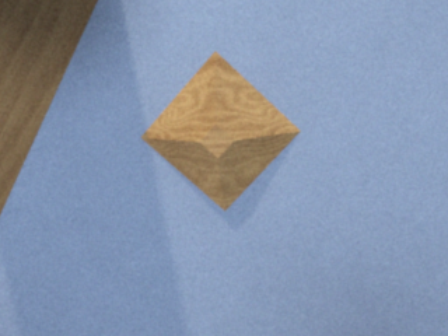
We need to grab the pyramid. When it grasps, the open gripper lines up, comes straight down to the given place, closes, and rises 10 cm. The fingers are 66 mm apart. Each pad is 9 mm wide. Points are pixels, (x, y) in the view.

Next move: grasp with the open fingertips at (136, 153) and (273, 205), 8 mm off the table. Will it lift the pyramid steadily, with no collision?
No.
